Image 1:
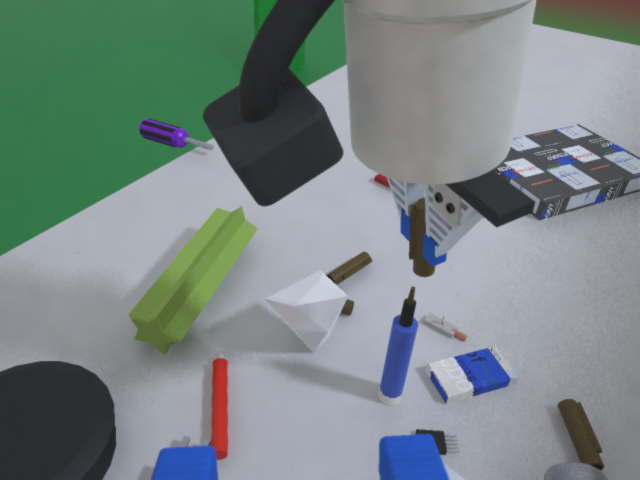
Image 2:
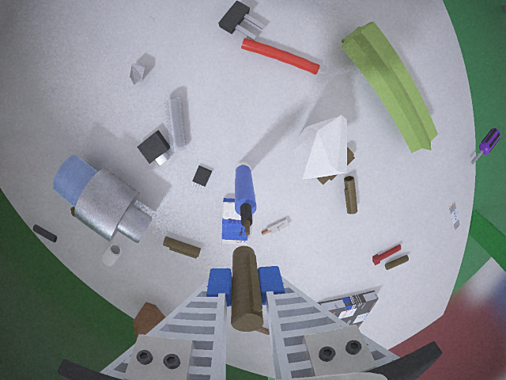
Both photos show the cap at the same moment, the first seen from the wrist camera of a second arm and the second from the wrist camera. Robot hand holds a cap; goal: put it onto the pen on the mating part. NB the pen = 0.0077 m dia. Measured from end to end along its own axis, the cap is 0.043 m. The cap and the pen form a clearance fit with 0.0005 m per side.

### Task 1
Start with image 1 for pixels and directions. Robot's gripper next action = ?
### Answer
Swing the cap's back end 6 deg right and 6 deg away from the camera, pivoting on its leading end. Move the cap 3.4 mm left and 0.6 mm away from the camera. Then push it straight on.
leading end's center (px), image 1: (423, 269)
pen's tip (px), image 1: (413, 287)
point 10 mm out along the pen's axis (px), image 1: (416, 273)
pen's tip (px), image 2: (247, 233)
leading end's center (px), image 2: (243, 254)
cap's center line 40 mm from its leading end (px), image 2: (246, 316)
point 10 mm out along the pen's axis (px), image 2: (248, 245)
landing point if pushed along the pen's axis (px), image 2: (242, 236)
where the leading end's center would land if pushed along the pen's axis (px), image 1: (419, 289)

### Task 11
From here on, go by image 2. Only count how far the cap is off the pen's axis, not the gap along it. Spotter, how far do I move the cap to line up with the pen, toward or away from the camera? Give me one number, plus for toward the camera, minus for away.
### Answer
+2.0 mm

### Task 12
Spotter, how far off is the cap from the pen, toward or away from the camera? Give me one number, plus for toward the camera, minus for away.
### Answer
-2.0 mm

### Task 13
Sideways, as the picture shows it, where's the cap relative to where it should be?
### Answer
Too far left

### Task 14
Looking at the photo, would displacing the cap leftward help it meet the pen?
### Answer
No
